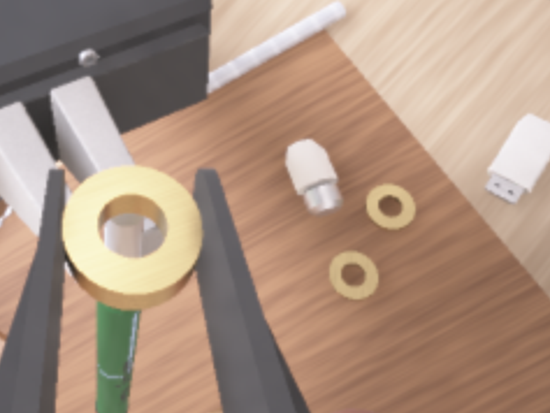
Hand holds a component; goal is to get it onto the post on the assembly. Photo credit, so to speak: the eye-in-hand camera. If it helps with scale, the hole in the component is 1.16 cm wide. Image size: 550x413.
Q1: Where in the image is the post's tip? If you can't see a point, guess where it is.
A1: (125, 208)

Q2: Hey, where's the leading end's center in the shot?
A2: (130, 243)

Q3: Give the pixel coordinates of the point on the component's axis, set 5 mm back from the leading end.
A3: (132, 229)

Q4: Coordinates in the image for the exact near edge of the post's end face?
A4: (124, 226)

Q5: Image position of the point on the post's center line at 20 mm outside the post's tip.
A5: (129, 144)

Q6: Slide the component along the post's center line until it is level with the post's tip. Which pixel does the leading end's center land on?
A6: (129, 253)

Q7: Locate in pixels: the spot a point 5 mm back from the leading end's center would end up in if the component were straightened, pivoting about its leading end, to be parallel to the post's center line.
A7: (132, 229)

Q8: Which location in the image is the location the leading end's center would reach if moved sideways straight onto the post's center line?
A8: (126, 198)

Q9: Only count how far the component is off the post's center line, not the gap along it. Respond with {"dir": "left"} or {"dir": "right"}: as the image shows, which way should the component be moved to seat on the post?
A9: {"dir": "left"}

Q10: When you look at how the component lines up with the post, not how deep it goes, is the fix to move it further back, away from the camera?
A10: Yes

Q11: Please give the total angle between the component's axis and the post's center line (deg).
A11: 0.0
